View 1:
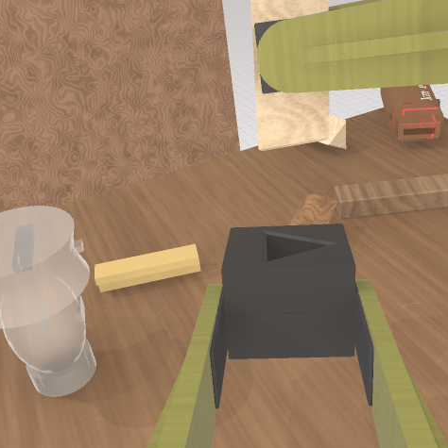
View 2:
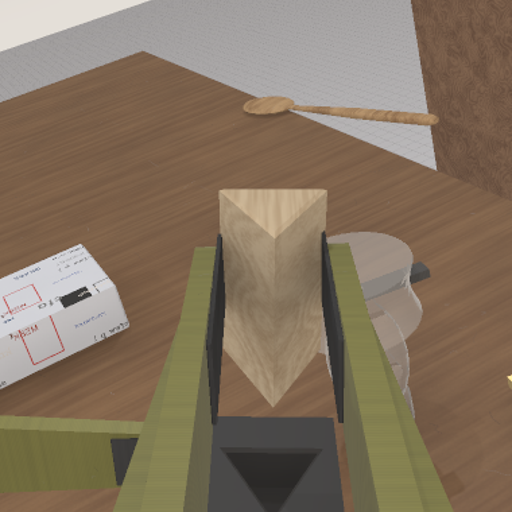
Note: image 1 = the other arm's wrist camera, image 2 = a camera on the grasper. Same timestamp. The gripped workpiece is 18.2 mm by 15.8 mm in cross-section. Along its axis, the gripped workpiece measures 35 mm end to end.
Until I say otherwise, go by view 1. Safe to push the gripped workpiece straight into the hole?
Yes. It's lined up and straight, so push it straight in.
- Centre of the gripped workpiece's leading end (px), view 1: (283, 142)
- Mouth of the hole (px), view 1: (287, 244)
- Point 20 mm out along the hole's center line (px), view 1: (284, 165)
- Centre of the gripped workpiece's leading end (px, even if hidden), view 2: (272, 369)
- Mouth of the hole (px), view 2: (271, 471)
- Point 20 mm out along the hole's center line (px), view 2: (272, 392)
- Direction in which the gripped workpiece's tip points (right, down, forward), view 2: [0.02, 0.89, 0.45]
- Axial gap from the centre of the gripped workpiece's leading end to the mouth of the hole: 25.4 mm
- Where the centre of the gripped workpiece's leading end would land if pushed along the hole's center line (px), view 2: (271, 471)
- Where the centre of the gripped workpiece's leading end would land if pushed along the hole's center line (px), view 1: (286, 244)
